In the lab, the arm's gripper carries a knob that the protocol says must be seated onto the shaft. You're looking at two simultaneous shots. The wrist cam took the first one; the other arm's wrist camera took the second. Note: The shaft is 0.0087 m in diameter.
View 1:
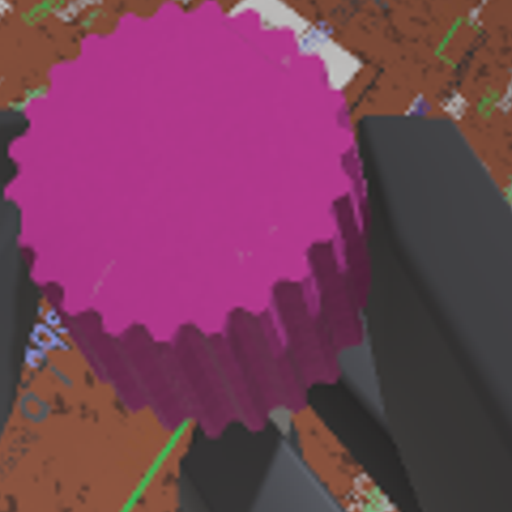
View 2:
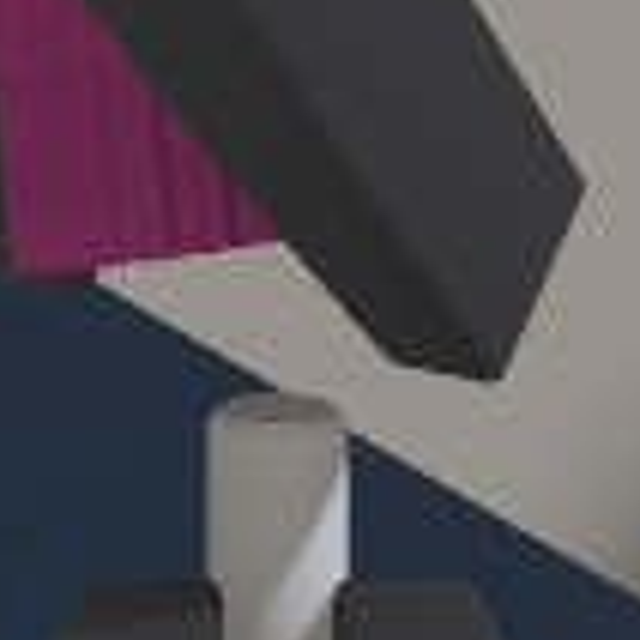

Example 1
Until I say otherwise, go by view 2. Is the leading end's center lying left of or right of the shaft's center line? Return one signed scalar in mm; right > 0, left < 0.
-3

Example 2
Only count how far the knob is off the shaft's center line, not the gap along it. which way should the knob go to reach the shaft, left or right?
right

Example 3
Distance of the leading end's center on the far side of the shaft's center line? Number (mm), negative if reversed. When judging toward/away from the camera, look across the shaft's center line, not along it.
1

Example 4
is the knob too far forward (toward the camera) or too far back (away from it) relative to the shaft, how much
too far back, 1 mm

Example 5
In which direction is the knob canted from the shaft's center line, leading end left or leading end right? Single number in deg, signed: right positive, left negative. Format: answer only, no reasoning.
8

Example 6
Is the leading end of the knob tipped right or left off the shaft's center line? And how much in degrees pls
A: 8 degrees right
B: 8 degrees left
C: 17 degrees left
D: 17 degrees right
A

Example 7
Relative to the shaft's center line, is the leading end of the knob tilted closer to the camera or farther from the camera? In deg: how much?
7 degrees closer

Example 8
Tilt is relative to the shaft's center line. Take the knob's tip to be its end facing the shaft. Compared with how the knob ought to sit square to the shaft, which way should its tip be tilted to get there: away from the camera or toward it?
Away from the camera
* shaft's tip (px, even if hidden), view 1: (259, 297)
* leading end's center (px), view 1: (222, 264)
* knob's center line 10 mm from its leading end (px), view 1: (200, 211)
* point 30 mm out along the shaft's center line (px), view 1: (274, 134)
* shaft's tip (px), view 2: (277, 408)
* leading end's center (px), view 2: (222, 241)
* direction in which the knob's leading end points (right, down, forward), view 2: [0.14, 0.98, -0.15]
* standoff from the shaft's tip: 10 mm
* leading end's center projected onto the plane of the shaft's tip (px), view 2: (222, 402)
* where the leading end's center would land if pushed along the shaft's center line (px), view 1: (220, 312)
